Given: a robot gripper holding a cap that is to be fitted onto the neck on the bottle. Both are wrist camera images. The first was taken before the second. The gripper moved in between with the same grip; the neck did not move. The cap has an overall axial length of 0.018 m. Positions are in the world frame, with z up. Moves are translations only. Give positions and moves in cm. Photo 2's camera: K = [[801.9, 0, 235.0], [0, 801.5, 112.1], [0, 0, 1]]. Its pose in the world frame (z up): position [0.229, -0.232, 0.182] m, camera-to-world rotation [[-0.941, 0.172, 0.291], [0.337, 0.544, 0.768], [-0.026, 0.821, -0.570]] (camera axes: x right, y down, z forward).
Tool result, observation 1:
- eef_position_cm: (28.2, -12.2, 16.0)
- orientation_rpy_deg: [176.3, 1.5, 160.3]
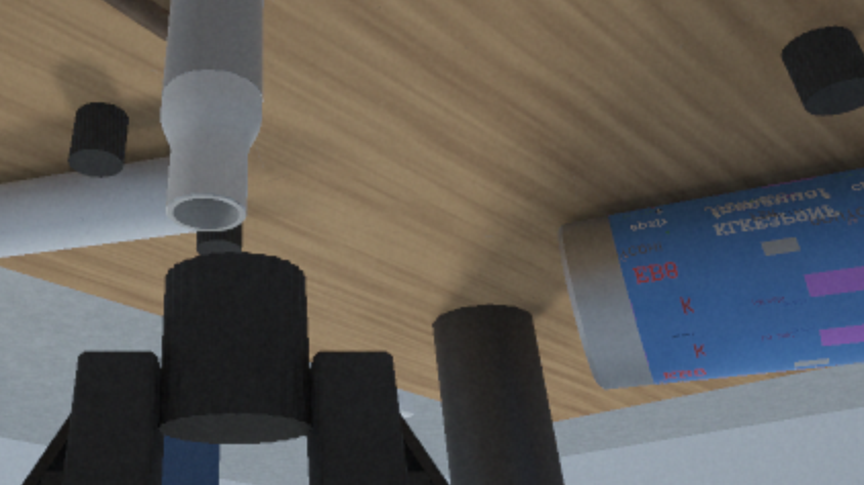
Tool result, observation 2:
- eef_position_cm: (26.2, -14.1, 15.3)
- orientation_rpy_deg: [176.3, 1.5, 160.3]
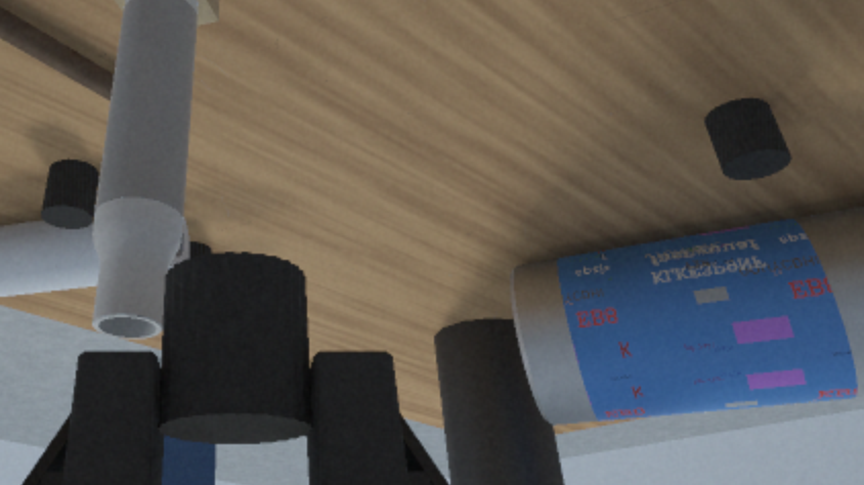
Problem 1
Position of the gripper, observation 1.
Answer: (28.2, -12.2, 16.0)
